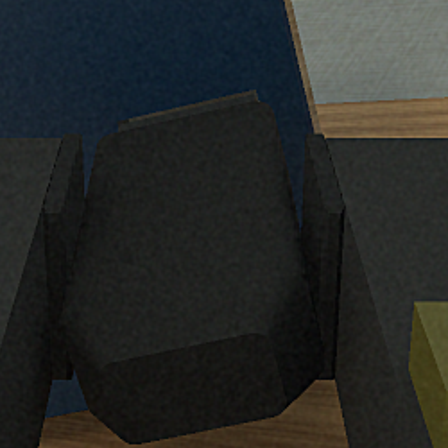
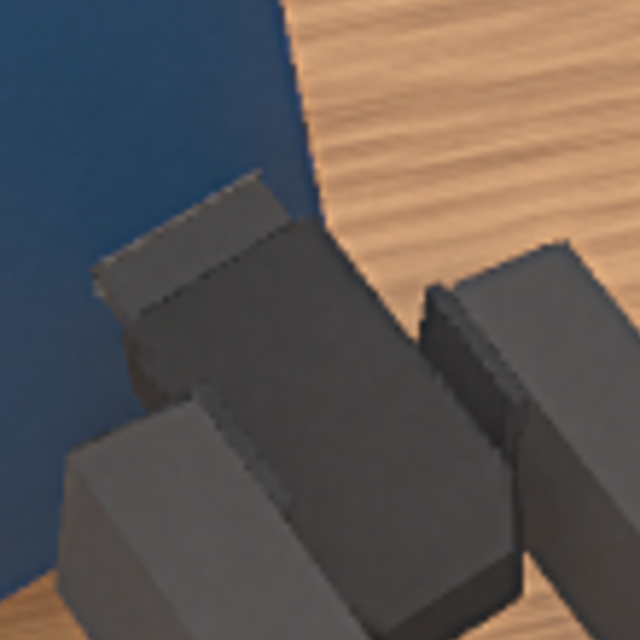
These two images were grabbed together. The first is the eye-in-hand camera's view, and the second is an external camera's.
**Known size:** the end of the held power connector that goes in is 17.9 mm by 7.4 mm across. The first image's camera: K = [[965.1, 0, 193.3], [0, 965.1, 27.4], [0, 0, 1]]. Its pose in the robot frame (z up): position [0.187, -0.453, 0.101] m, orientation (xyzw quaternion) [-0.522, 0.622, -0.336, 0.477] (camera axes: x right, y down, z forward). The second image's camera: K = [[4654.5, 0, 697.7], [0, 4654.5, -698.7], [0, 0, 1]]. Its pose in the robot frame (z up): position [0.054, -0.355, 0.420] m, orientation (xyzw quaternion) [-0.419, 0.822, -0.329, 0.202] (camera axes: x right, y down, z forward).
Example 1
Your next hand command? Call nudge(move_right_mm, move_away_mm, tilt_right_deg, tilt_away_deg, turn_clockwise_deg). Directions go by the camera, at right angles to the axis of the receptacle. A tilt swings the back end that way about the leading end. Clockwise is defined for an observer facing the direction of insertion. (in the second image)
nudge(0.0, -0.1, 0, 0, 0)

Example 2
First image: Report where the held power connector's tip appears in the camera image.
(193, 133)

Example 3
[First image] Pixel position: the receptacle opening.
(193, 132)

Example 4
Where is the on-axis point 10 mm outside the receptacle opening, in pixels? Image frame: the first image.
(193, 168)

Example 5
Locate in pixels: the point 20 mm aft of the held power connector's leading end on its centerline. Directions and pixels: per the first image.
(193, 212)

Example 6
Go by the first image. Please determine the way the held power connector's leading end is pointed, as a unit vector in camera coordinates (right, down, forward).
[0.00, -0.33, 0.94]

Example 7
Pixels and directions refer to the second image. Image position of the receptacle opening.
(180, 242)

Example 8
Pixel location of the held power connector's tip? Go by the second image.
(181, 243)

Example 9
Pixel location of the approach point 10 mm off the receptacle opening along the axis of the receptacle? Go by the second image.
(233, 314)

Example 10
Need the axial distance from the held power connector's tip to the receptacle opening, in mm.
0.1

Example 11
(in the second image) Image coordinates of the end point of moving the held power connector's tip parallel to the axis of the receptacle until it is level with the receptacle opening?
(180, 242)

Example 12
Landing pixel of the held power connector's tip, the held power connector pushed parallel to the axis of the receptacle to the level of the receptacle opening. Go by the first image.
(193, 133)
